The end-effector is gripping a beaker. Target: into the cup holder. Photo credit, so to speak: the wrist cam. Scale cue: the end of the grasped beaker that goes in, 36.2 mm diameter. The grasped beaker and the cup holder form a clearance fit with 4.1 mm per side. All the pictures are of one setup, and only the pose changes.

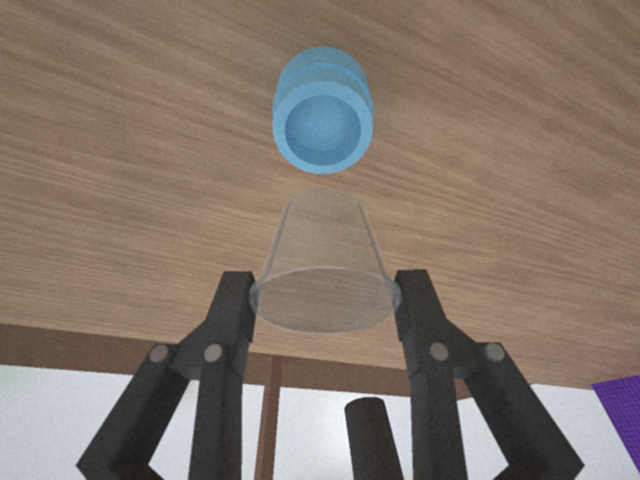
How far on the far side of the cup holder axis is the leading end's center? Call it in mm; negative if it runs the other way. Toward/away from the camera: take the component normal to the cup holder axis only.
0.0
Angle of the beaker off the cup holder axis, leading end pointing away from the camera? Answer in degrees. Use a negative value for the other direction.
0
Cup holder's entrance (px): x=322, y=134

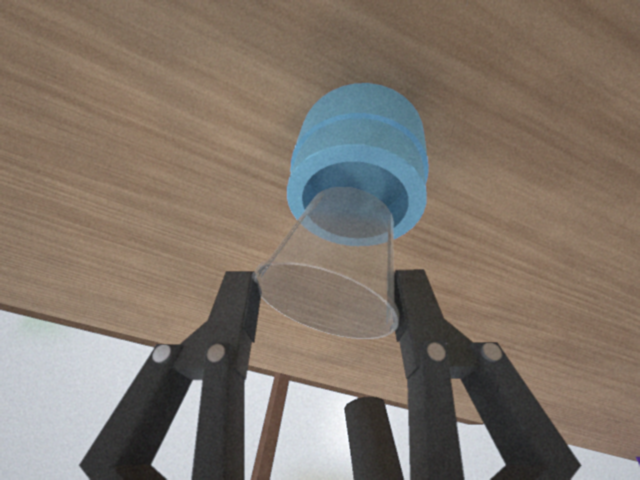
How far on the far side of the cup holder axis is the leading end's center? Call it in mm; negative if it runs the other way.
4.9
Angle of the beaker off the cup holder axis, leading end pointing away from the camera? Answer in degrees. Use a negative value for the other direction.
-1
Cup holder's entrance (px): x=353, y=205

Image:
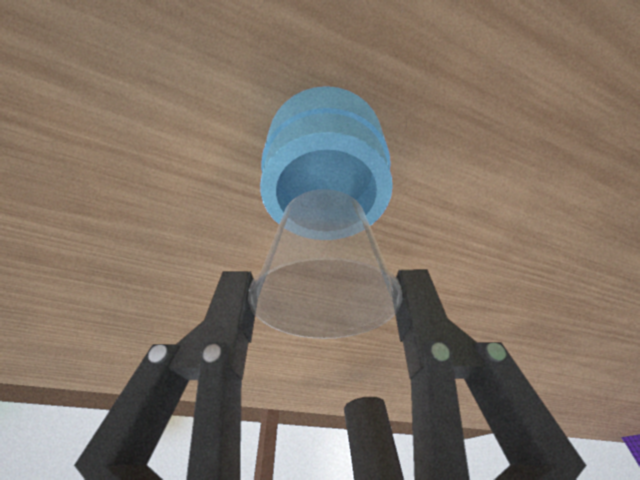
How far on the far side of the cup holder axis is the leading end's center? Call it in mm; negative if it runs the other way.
7.9
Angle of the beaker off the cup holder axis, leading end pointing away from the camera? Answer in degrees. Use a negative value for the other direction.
0
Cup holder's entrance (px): x=326, y=195

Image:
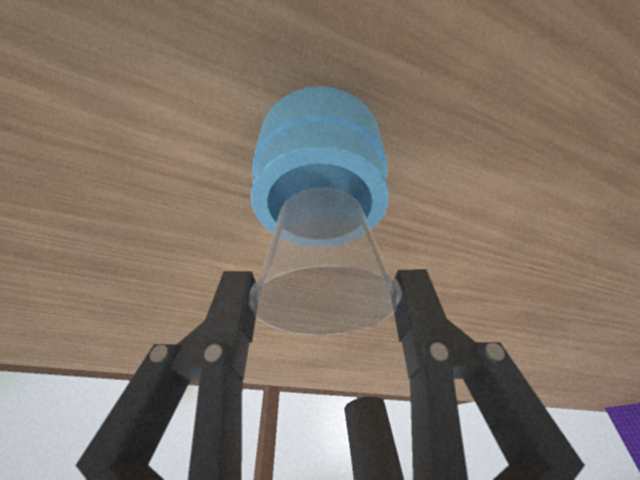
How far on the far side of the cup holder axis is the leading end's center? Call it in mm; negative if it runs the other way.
5.1
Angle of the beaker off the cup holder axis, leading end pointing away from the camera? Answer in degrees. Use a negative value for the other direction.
1
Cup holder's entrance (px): x=319, y=207

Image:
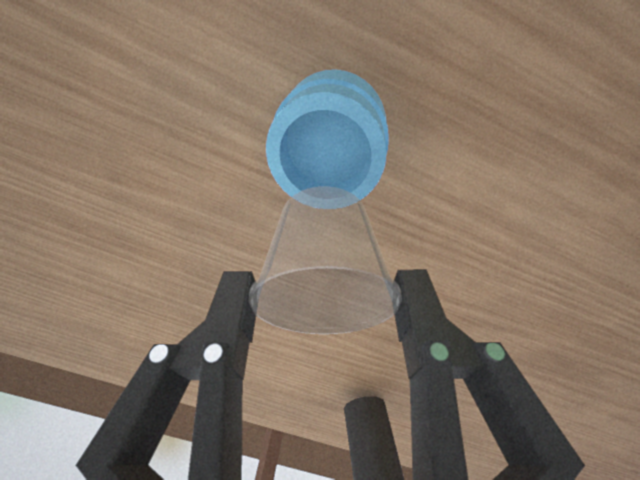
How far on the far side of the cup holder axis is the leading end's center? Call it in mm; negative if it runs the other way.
13.4
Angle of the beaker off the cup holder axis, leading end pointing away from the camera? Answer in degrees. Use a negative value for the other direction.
-10
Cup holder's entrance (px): x=324, y=159

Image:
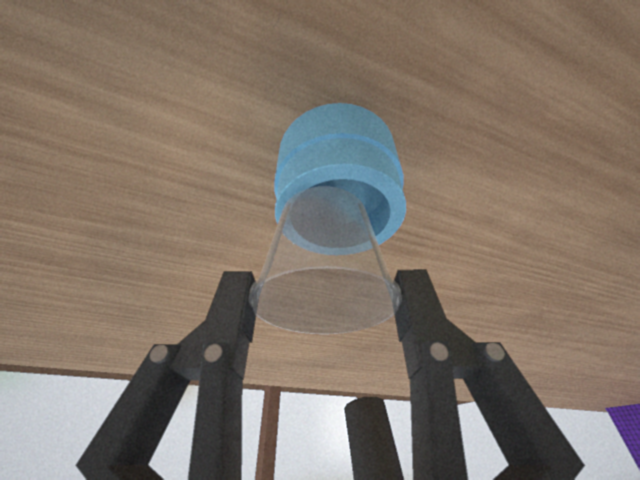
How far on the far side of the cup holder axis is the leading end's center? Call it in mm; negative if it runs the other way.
-3.1
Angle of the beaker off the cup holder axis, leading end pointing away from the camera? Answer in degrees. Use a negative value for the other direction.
0
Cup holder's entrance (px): x=339, y=218

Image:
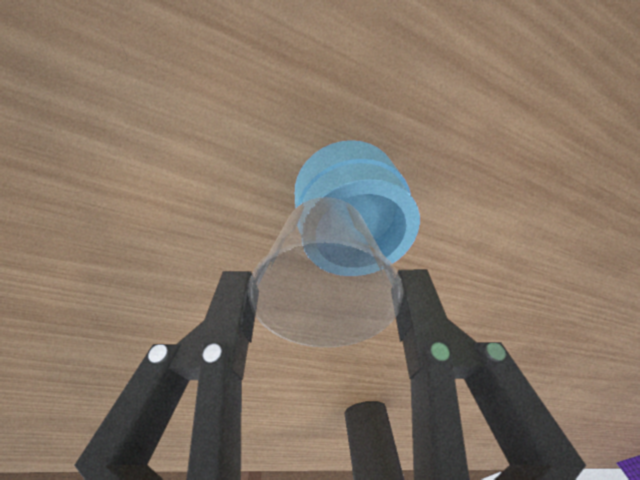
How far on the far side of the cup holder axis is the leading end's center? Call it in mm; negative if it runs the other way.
-9.9
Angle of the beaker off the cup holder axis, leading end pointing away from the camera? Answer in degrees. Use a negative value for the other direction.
5
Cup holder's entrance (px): x=360, y=234

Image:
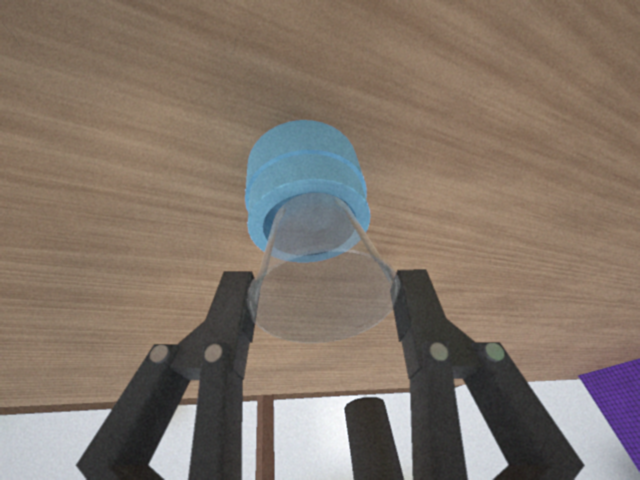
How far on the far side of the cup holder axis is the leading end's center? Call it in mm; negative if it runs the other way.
-5.9
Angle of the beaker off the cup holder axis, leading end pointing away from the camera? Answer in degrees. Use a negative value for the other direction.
10
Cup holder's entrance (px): x=310, y=228
